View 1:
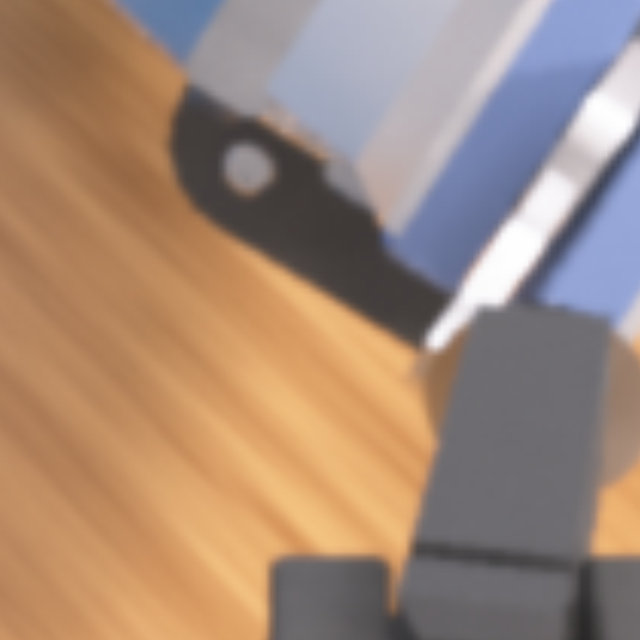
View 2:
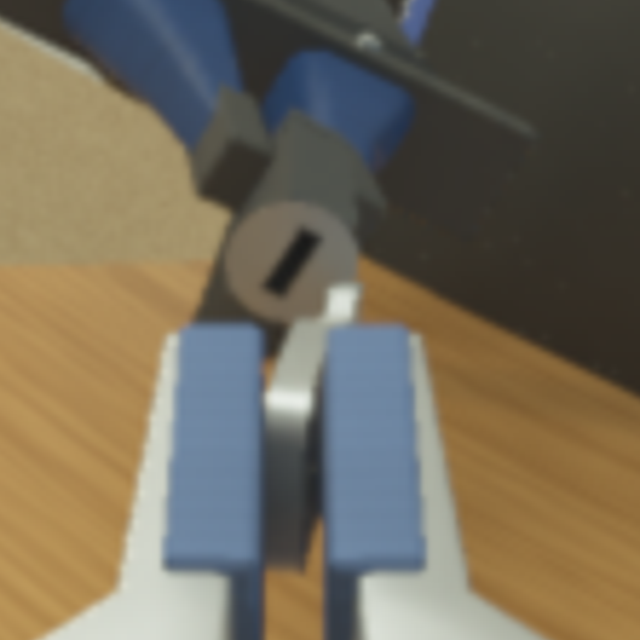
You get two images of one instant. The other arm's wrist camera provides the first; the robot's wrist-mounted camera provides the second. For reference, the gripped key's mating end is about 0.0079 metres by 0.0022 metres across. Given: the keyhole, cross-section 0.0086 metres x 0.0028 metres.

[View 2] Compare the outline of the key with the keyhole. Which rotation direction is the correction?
Clockwise

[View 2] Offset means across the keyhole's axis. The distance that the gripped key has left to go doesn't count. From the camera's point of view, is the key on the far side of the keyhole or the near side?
The far side

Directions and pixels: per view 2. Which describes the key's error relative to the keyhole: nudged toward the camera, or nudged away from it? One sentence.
It's nudged away from the camera.

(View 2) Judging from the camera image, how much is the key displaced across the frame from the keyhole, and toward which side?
6.0 mm toward the right

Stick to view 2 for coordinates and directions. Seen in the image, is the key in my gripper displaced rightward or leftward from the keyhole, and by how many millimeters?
Rightward, 6.0 mm

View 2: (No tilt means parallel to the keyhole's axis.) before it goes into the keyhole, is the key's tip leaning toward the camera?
no

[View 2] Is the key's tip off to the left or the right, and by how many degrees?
The right, 9°
